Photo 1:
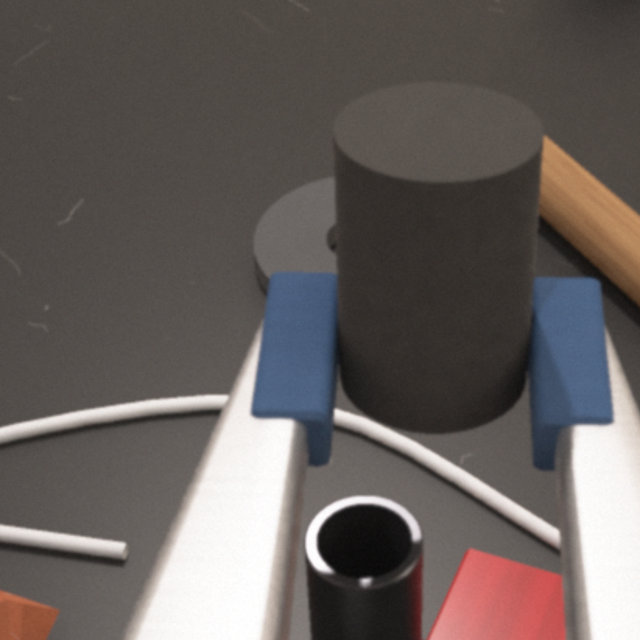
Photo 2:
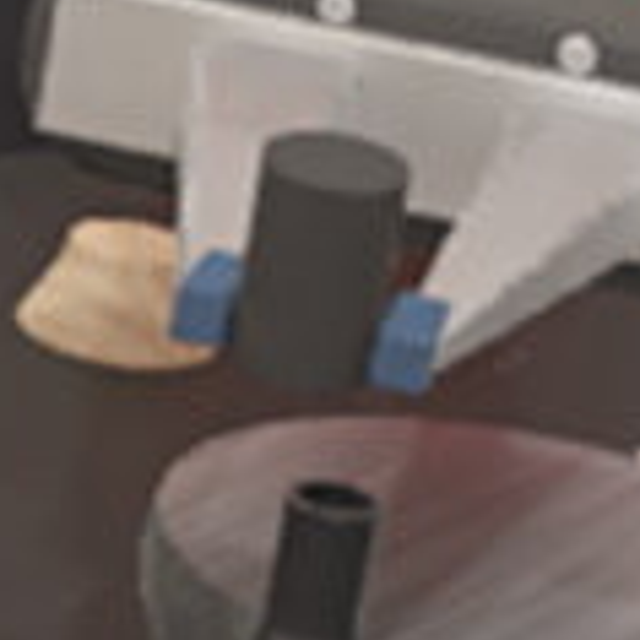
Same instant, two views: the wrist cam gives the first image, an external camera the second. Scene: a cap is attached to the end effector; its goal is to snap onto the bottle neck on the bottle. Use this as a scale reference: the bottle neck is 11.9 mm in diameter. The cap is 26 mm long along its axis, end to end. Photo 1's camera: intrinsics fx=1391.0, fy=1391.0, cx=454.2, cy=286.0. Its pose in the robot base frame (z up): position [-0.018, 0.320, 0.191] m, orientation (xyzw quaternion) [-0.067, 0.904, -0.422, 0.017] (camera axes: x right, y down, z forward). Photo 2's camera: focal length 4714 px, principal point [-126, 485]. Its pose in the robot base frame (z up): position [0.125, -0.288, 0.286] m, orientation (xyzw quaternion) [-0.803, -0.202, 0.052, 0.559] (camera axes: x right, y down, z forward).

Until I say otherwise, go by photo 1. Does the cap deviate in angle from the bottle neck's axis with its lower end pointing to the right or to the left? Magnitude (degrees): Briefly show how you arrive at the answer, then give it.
Lower end at [433, 375]
20 mm back along its center line: [437, 192]
If it were straight, that would be at [437, 205]
The difference has a component of 0.9 px to the right
At about 11.65 px/mm, that's 0.9 / 11.65 = 0.1 mm
Its top leans asin(0.1 / 20) = 0° that way
So: 0°
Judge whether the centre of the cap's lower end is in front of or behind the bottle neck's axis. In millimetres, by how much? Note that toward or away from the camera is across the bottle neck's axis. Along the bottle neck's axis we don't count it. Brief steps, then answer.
Photo 1: lower end at [433, 375], bottle neck at [364, 539]
Photo 2: lower end at [300, 362], bottle neck at [335, 497]
Let g be the gap along the axis, d the offset away from photo 1's camera, and s the offset to the right in photo 1
s ≈ 6.7 mm
In photo 1 it looks 15.0 mm out along the axis: 0.64 g + 0.77 d - 0.03 s = 15.0
In photo 2 it looks 14.9 mm out along the axis: 0.93 g - 0.36 d + 0.02 s = 14.9
Solving: g = 17.8 mm, d = 5.0 mm
So: behind, 5.0 mm
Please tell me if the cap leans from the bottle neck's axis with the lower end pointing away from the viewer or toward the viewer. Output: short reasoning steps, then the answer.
If it were straight, the cap would be seen about 46° from end-on
It's seen about 52° from end-on
Its top leans 52 - 46 = 6° away from the viewer, so its lower end points toward the viewer
So: toward
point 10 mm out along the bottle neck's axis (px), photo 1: [362, 471]
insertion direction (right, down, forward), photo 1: [-0.03, 0.77, 0.64]
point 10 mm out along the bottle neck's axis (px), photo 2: [350, 420]
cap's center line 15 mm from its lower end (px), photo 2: [320, 248]
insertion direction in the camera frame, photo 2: [-0.14, 0.92, 0.37]
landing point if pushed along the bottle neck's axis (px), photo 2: [274, 499]
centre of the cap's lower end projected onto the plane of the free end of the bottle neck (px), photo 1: [430, 500]
